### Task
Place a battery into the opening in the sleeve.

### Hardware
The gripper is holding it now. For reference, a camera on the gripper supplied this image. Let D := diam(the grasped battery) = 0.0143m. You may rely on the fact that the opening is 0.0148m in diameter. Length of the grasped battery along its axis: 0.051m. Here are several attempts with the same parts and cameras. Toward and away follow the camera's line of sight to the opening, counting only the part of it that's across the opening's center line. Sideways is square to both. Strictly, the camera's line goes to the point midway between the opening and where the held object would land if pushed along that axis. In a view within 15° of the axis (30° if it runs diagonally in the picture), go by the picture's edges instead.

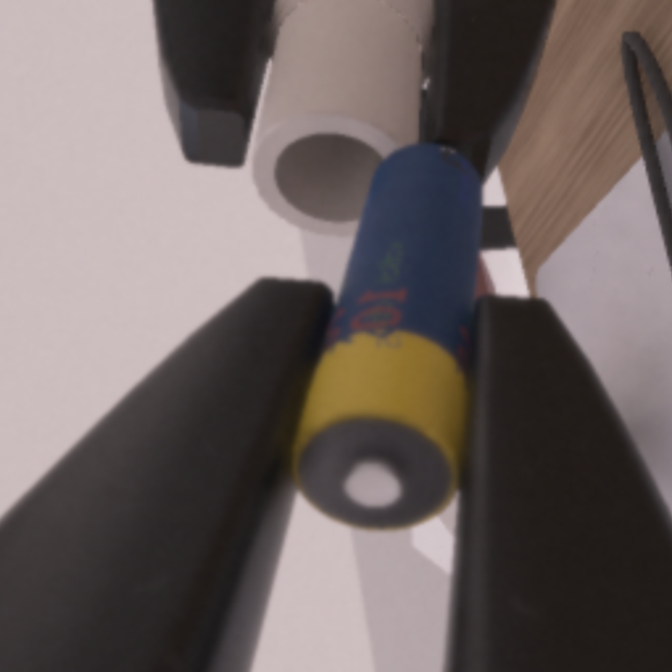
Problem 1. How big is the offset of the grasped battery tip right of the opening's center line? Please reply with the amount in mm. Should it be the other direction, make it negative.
11.9

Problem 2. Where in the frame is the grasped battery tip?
(427, 193)

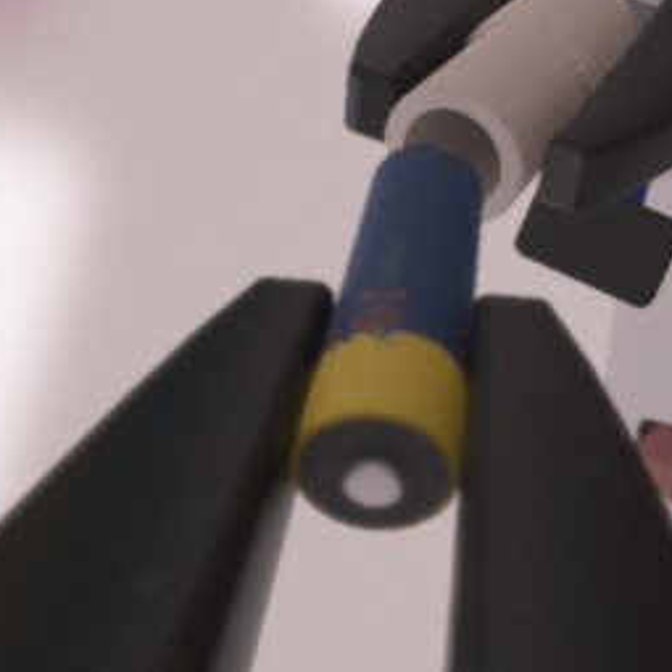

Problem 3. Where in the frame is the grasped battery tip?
(427, 193)

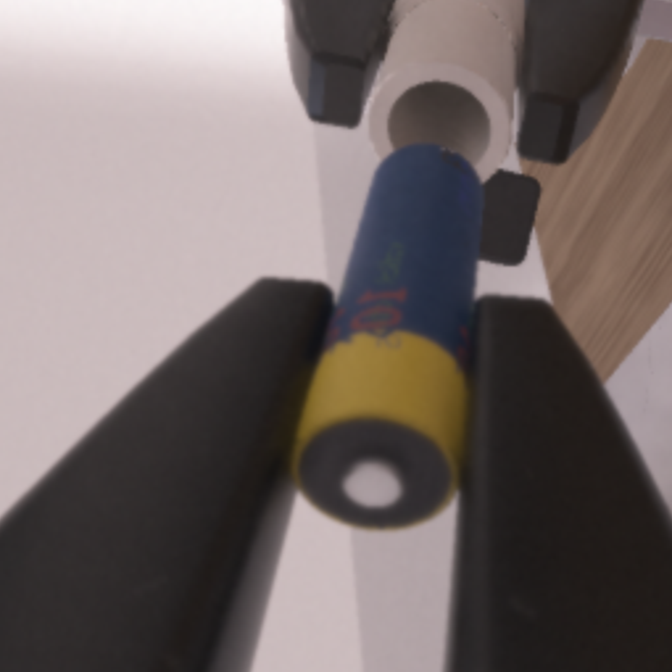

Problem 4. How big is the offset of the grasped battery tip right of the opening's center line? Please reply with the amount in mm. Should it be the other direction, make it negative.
0.0

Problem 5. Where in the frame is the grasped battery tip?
(427, 193)

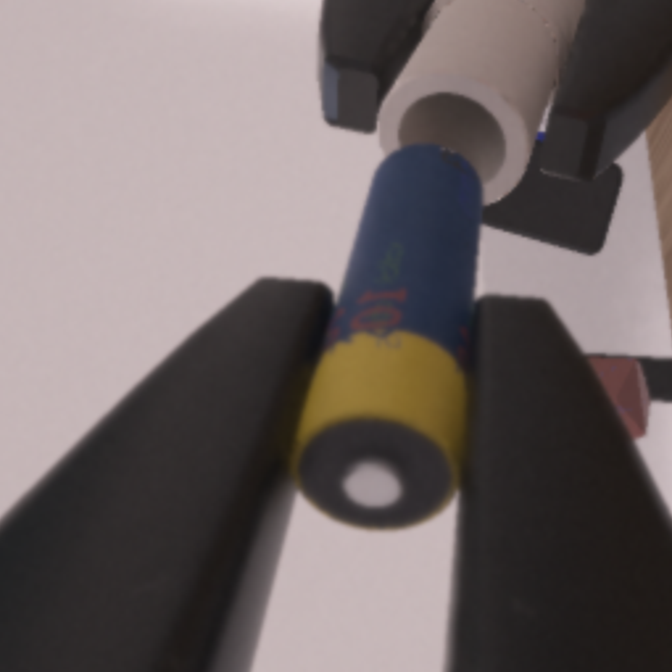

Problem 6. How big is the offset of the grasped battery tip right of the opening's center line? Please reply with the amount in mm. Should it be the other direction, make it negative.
-0.1

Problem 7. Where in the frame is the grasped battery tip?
(427, 193)
